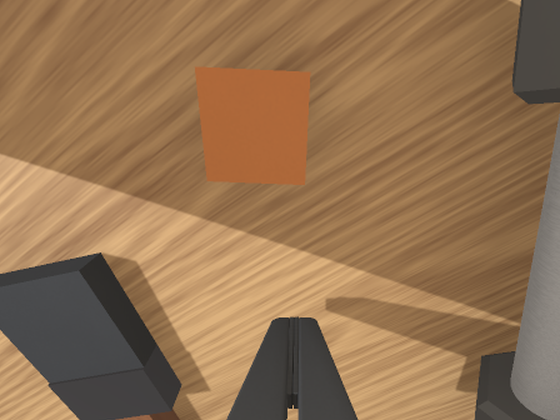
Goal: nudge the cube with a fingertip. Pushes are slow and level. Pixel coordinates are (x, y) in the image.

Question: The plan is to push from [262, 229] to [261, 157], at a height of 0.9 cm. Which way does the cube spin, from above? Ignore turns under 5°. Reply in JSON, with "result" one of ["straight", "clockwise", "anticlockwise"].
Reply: {"result": "straight"}
